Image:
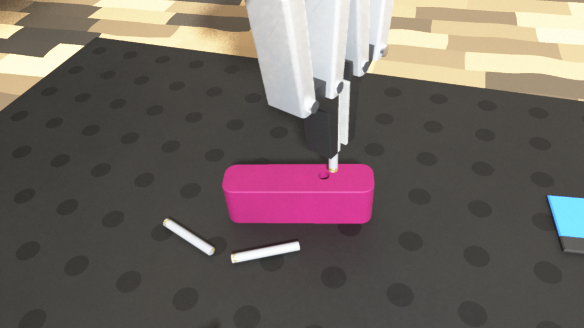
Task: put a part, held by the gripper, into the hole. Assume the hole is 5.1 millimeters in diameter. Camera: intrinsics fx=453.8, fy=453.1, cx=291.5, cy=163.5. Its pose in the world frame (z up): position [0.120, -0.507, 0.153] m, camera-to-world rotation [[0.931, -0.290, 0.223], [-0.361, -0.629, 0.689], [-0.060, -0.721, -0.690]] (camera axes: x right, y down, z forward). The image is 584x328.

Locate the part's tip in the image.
(333, 169)
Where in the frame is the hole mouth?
(323, 175)
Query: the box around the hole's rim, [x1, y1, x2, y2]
[318, 171, 329, 179]
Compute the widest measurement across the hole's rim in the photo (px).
11
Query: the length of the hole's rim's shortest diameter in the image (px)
8
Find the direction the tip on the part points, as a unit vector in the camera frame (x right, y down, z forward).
[0.05, 0.76, 0.65]
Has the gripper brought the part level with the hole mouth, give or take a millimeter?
No
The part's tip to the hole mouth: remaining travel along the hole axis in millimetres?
5.5 mm
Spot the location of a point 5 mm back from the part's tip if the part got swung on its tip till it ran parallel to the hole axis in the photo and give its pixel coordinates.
(333, 161)
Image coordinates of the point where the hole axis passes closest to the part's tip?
(323, 166)
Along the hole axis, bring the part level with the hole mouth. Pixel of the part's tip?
(333, 178)
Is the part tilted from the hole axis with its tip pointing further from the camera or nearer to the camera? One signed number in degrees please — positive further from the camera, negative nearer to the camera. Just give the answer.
-3
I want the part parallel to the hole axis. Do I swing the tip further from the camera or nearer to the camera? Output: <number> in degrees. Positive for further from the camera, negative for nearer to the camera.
3
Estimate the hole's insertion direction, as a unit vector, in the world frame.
[0.00, 0.00, -1.00]
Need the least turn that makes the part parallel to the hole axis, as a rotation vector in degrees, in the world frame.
[3, -2, 0]
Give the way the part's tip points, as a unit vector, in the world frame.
[-0.03, -0.05, -1.00]
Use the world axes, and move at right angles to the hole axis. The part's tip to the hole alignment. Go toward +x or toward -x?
-x
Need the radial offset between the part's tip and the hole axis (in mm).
4.6
